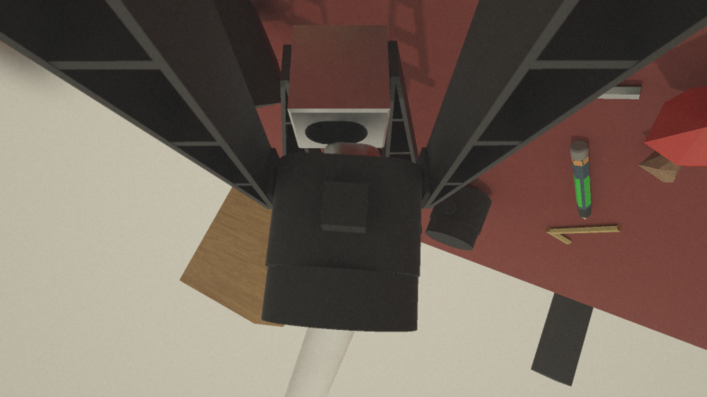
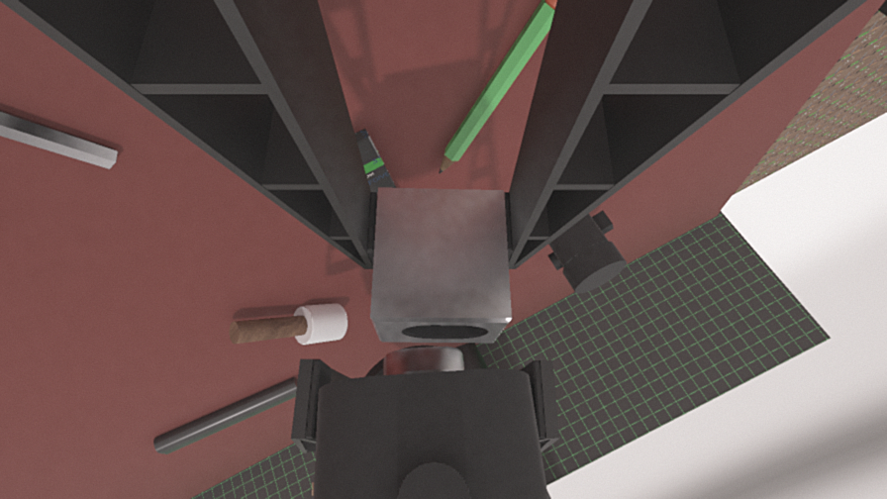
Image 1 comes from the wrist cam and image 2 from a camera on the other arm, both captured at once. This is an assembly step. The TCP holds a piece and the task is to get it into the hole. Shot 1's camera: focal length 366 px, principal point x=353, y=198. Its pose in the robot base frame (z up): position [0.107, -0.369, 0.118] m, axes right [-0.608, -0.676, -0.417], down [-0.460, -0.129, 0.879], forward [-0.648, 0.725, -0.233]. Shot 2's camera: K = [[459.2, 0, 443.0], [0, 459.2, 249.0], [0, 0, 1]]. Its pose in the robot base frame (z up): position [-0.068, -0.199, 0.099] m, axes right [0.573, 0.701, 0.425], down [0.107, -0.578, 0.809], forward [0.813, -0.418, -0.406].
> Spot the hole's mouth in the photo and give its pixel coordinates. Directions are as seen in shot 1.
x=336, y=133

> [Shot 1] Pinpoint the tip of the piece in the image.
x=351, y=150

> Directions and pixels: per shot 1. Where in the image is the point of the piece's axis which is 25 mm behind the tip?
x=347, y=216

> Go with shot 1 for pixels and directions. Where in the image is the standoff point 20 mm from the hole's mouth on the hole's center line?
x=335, y=183

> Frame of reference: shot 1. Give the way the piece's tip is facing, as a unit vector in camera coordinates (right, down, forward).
[0.07, -0.97, 0.25]

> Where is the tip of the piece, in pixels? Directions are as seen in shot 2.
x=423, y=354

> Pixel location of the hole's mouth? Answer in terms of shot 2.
x=445, y=332

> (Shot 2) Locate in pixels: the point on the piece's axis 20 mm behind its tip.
x=427, y=437

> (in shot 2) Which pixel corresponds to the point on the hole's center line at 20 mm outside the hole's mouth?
x=445, y=411

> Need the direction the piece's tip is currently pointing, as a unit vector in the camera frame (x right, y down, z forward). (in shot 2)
[-0.08, -0.88, 0.47]

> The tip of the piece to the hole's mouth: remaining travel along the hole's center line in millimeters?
6.2 mm

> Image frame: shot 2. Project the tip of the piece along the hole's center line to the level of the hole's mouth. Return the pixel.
x=423, y=331

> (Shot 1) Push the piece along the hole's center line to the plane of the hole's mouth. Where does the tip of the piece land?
x=351, y=135

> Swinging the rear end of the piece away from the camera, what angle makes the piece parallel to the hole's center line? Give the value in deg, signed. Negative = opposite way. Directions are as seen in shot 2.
5

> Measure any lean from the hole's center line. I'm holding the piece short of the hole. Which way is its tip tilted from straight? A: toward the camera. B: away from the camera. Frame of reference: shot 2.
B

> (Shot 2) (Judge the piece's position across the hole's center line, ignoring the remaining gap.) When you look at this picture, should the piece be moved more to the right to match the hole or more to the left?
right

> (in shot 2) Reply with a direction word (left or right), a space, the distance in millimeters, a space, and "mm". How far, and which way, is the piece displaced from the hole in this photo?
left 5.7 mm

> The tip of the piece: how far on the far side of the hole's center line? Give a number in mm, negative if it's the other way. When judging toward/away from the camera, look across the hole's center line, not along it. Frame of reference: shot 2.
-1.6

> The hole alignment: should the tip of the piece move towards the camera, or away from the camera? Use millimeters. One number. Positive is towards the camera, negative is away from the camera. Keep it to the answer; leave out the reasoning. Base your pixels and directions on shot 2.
-1.6

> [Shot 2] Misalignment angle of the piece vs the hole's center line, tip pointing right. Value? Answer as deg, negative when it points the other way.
-4

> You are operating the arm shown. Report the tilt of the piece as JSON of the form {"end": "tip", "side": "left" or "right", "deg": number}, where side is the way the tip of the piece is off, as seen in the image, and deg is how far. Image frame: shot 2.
{"end": "tip", "side": "left", "deg": 4}

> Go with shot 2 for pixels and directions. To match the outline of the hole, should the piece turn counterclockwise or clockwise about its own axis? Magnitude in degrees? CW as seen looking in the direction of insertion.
0°

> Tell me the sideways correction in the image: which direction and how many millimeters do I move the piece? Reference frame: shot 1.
Left, 5.8 mm

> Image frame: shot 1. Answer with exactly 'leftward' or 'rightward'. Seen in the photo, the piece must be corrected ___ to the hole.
leftward
